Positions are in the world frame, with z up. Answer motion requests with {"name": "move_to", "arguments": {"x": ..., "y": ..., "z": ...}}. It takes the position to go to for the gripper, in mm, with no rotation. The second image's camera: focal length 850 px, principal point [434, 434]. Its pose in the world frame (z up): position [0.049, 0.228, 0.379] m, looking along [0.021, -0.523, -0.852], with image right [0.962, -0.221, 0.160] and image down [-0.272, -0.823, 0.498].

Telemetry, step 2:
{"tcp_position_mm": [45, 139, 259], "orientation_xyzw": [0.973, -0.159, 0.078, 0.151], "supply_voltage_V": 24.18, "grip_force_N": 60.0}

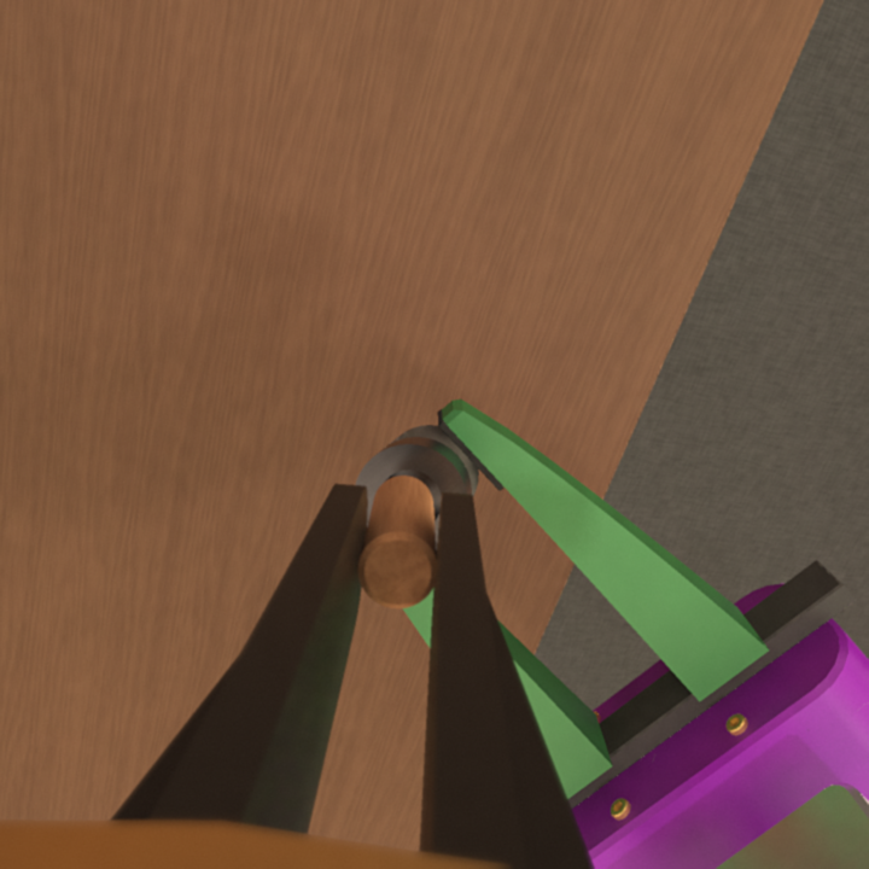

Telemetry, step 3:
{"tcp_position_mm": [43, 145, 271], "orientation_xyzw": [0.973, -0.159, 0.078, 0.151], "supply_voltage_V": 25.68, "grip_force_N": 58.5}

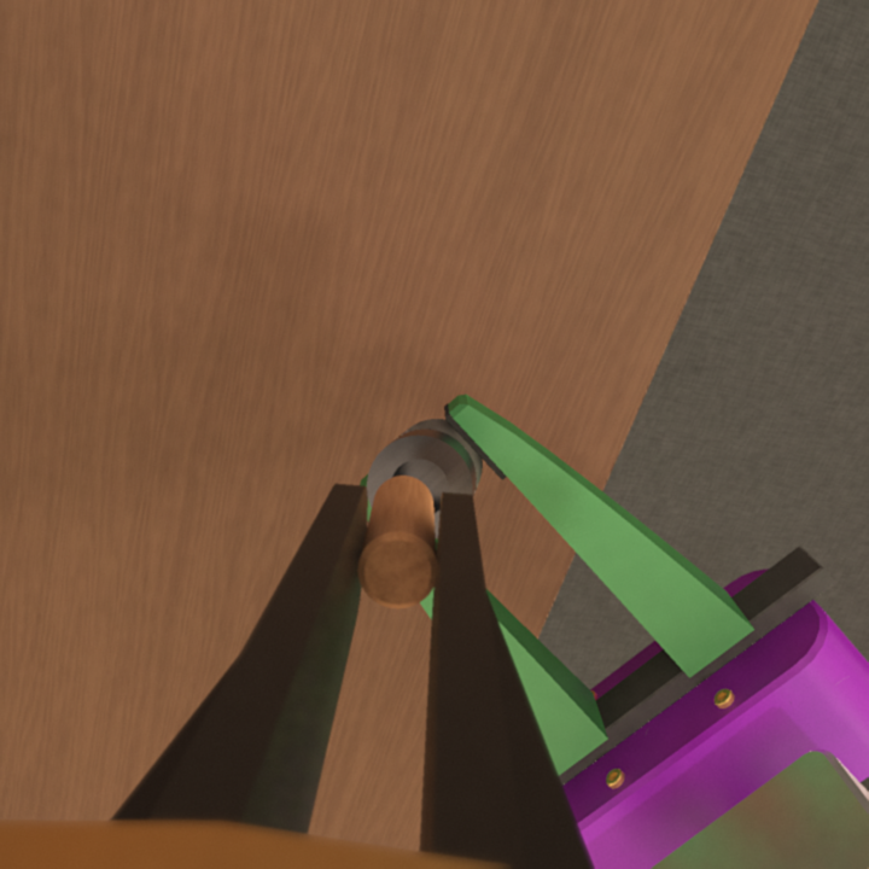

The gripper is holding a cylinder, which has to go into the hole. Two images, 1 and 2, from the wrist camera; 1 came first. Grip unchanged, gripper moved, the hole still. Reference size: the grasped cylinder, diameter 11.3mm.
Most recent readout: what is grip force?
58.5 N
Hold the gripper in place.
{"name": "move_to", "arguments": {"x": 43, "y": 145, "z": 271}}
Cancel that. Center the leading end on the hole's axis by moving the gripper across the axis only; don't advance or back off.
{"name": "move_to", "arguments": {"x": 42, "y": 144, "z": 272}}
